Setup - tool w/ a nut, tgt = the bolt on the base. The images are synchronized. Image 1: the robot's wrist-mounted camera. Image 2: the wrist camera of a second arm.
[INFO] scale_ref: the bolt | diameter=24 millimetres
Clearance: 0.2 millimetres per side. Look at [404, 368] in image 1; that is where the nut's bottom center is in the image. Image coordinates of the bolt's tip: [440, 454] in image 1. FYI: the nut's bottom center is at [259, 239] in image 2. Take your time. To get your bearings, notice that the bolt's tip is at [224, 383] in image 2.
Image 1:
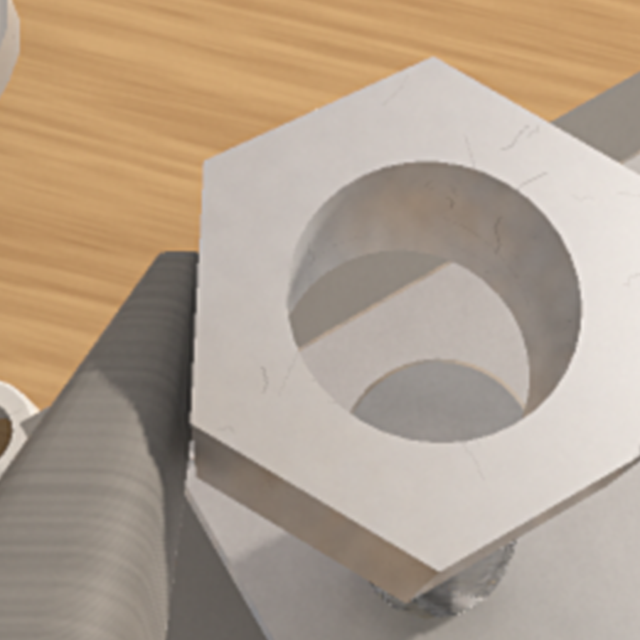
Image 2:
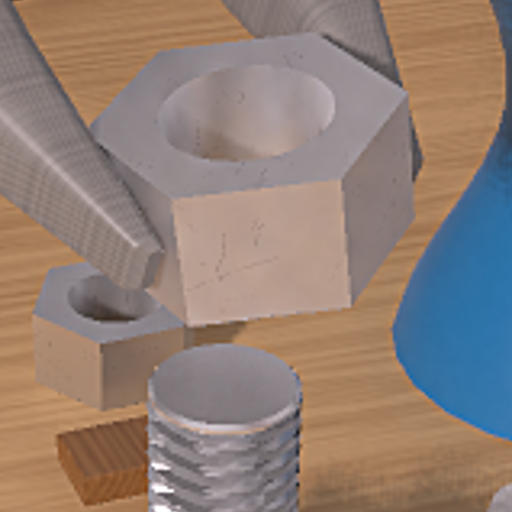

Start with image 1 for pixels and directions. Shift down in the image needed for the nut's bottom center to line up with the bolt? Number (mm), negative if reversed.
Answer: 2.6

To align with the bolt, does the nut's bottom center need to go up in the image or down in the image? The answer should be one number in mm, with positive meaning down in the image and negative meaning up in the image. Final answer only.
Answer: 2.6

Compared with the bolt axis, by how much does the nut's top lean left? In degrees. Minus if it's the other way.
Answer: -8

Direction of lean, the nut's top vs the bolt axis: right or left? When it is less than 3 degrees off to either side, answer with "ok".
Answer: Right

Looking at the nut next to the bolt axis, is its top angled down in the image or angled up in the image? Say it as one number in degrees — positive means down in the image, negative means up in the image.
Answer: 0
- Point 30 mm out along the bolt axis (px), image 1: [445, 378]
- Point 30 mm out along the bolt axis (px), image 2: [227, 202]
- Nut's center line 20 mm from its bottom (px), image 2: [246, 114]
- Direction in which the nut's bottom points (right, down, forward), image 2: [0.09, 0.72, 0.69]
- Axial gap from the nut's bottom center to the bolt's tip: 24.4 mm
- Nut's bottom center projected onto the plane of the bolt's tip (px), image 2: [255, 384]
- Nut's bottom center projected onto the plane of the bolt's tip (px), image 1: [406, 431]
